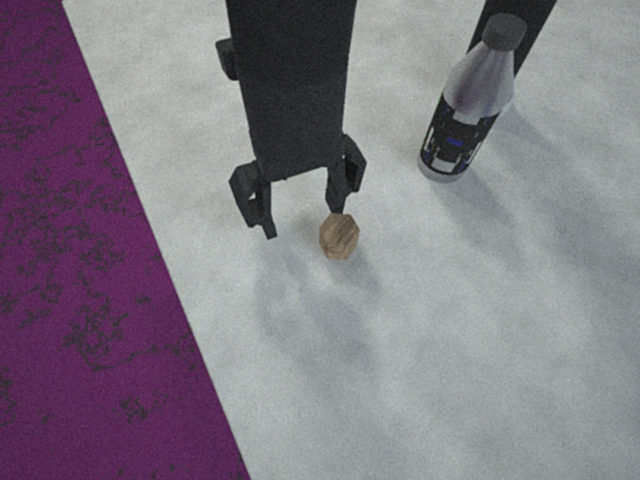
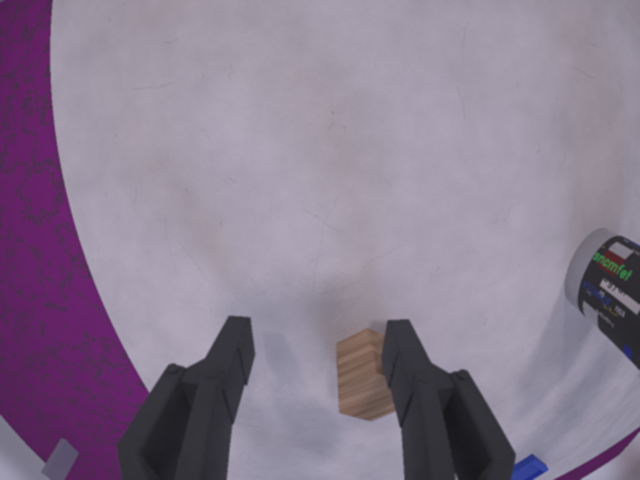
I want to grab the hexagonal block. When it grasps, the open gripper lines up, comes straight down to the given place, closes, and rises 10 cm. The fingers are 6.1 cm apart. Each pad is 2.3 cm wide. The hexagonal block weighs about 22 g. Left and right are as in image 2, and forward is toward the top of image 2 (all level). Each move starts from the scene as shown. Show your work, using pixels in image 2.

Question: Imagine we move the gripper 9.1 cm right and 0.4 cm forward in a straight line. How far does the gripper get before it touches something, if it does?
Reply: Path of the gripper's tip: (318, 339) to (496, 322)
Height above the table: 2.4 cm to 2.4 cm
Nothing is in the way.
Answer: All the way

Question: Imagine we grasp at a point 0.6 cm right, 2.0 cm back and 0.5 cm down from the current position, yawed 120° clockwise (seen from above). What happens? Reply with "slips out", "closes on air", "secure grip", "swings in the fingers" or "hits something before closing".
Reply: Open fingertips: (301, 393) and (365, 321)
Their height above the table: 1.9 cm
Way in: clear.
The fingers overlap it by 1.6 cm from their tips.
They meet a corner or a slope.
That's too steep for friction to hold.
Answer: slips out

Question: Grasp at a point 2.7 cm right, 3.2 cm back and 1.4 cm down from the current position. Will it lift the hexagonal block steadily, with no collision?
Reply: Open fingertips: (313, 366) and (419, 363)
Their height above the table: 1.0 cm
Way in: clear.
The fingers overlap it by 2.5 cm from their tips.
Width at the pads: 3.5 cm
Once gripped, the pads press on it head-on.
Weight: about 22 g
Center of mass: (369, 375), 0.0 cm horizontally from the middle of where it's gripped
The pads can hold that.
Answer: Yes

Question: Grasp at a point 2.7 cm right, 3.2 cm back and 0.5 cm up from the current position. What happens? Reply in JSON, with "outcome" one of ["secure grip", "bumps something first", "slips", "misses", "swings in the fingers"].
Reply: Open fingertips: (312, 391) and (427, 386)
Their height above the table: 3.0 cm
Way in: clear.
The fingers overlap it by 0.6 cm from their tips.
Width at the pads: 3.5 cm
Once gripped, the pads press on it head-on.
Weight: about 22 g
Center of mass: (369, 375), 0.0 cm horizontally from the middle of where it's gripped
The pads can hold that.
Answer: {"outcome": "secure grip"}

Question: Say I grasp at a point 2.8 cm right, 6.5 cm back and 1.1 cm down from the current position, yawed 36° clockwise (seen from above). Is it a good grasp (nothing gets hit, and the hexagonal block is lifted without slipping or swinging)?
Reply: Open fingertips: (324, 387) and (396, 419)
Their height above the table: 1.4 cm
Way in: a finger hits the hexagonal block at (339, 406).
Answer: No

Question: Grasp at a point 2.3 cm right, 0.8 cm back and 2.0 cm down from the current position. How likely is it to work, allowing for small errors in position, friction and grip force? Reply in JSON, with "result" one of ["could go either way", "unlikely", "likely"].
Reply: Open fingertips: (305, 326) and (417, 325)
Their height above the table: 0.5 cm
Way in: clear.
The fingers overlap it by 3.1 cm from their tips.
They meet a corner or a slope.
That's too steep for friction to hold.
Answer: {"result": "unlikely"}

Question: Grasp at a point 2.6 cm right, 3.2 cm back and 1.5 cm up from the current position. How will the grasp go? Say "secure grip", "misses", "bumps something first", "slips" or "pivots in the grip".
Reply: Open fingertips: (309, 406) and (430, 401)
Their height above the table: 3.9 cm
Way in: clear.
Between the pads: nothing. They close 0.4 cm short of it.
Answer: misses

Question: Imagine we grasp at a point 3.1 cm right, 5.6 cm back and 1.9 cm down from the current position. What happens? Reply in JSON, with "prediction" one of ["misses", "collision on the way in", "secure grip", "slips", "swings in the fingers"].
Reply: Open fingertips: (319, 386) and (414, 383)
Their height above the table: 0.5 cm
Way in: clear.
The fingers overlap it by 3.0 cm from their tips.
They meet a corner or a slope.
That's too steep for friction to hold.
Answer: {"prediction": "slips"}
